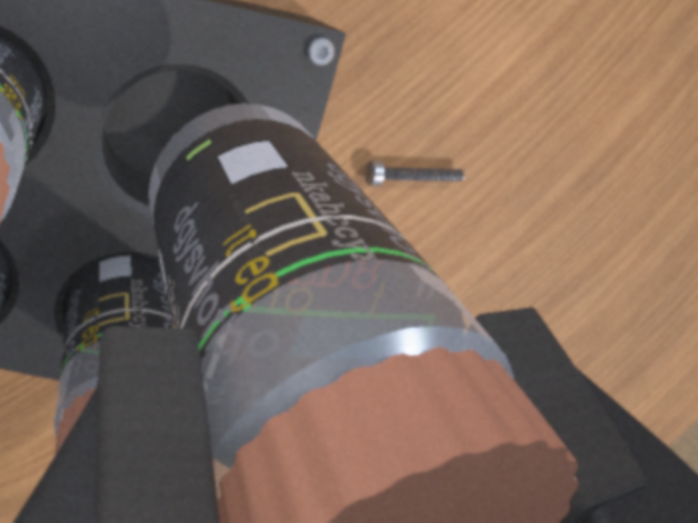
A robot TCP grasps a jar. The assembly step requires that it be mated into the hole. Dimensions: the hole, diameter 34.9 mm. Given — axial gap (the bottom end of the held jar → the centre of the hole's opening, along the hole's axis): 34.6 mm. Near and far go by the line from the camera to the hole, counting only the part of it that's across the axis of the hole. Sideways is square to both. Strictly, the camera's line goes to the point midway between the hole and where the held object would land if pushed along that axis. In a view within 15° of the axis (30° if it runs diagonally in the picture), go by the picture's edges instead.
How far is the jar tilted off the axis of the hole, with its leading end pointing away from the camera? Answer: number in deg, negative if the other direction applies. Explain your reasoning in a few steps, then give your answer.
Leading end at (236, 185)
50 mm back along its center line: (320, 357)
If it were straight, that would be at (311, 349)
The difference has a component of 10.4 px away from the camera
At about 6.24 px/mm, that's 10.4 / 6.24 = 1.7 mm
Its rear end leans asin(1.7 / 50) = 2° that way, so its leading end points toward the camera
=> -2
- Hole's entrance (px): (176, 145)
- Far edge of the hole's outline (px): (201, 207)
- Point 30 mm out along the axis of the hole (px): (192, 197)
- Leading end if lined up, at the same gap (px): (195, 207)
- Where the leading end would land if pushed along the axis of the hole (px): (208, 128)
